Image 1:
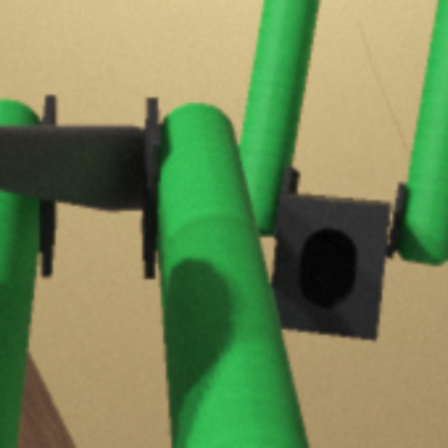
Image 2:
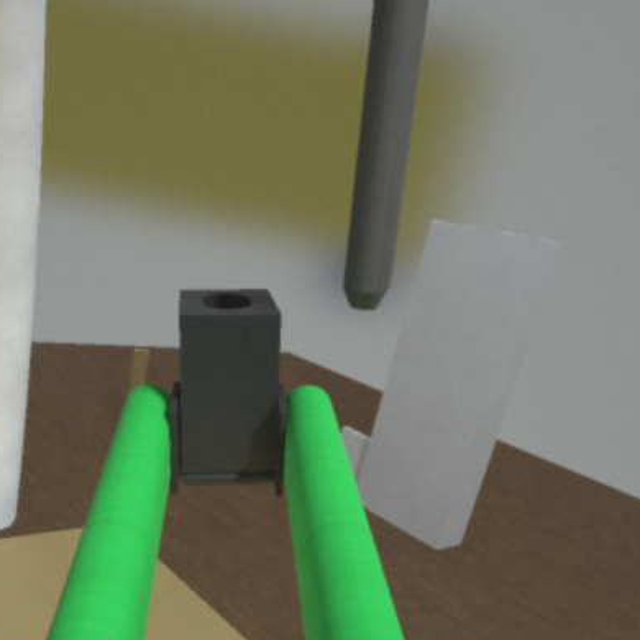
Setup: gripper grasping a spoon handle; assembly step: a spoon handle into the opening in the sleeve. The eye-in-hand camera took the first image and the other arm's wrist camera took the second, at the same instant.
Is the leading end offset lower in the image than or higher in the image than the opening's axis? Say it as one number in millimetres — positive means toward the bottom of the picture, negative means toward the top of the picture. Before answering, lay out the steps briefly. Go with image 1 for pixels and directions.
Leading end at (196, 175), opening at (327, 268)
Gap along the axis ≈ 2.3 mm
Pushed straight in, it lands at (198, 175)
Its miss has a component of 91.2 px toward the top of the picture
Scale that way ≈ 5.07 px/mm
Offset = 91.2 / 5.07 = 18.0 mm
=> -18.0
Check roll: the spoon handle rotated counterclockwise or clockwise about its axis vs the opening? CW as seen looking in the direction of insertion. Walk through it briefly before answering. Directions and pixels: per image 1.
Across its leading end, its midline runs from (186, 193) to (205, 157)
Matched to the opening, that would run from (194, 195) to (198, 155)
So it's rolled about 22° clockwise
=> Clockwise
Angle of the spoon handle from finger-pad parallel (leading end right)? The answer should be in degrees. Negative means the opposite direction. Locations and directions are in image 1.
16
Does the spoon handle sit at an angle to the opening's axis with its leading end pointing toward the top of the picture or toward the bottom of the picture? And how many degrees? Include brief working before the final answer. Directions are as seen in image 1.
Leading end at (196, 175)
50 mm back along its center line: (132, 169)
If it were straight, that would be at (141, 176)
The difference has a component of 6.6 px toward the top of the picture
At about 6.41 px/mm, that's 6.6 / 6.41 = 1.0 mm
Its rear end leans asin(1.0 / 50) = 1° that way, so its leading end points toward the bottom of the picture
=> Down, 1°
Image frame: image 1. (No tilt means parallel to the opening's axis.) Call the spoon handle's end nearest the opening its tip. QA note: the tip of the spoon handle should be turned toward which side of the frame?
Left
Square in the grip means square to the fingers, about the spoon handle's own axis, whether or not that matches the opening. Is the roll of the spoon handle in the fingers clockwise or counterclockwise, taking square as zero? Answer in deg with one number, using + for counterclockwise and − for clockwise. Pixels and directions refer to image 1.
-27
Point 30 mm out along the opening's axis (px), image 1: (317, 282)
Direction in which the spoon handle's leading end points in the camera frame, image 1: [0.30, -0.01, 0.95]
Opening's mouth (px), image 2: (226, 301)
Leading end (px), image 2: (364, 305)
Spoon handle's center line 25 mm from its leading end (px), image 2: (380, 174)
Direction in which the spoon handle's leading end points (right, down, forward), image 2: [-0.03, 0.91, 0.42]
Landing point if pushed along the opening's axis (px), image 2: (363, 316)
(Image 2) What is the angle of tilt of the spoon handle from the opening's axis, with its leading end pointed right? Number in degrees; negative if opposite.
-2
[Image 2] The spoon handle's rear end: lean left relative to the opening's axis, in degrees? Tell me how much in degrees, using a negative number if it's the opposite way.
-2
